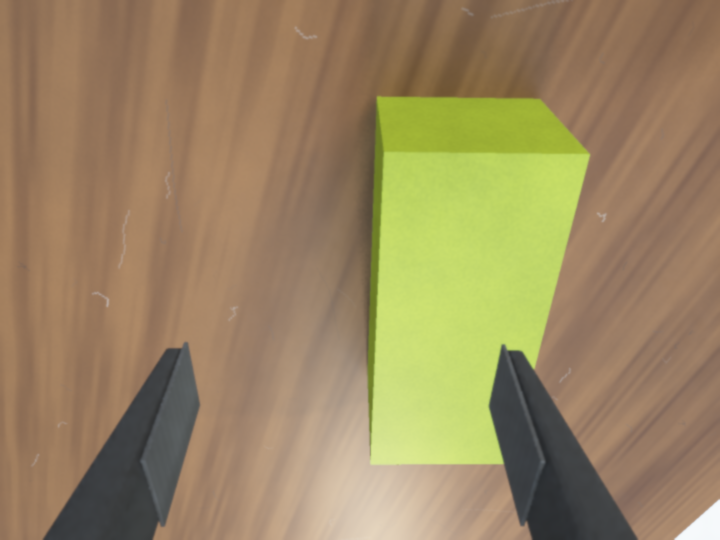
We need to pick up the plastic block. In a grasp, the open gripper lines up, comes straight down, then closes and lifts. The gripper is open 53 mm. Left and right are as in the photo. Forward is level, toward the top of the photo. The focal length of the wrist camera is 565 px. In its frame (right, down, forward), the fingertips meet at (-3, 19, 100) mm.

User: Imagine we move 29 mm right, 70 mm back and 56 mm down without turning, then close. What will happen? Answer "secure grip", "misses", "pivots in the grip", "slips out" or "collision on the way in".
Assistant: secure grip

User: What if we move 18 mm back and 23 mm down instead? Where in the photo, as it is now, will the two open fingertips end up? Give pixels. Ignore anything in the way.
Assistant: (230, 360) and (462, 362)

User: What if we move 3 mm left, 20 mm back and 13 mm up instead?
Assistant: (178, 510) and (477, 510)

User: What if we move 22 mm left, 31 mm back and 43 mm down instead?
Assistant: (169, 345) and (366, 346)

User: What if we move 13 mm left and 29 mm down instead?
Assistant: (165, 280) and (408, 283)

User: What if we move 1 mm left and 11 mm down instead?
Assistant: (203, 335) and (479, 337)

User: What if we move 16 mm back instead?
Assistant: (208, 434) and (483, 435)

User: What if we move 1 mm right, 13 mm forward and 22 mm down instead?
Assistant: (214, 245) and (485, 248)
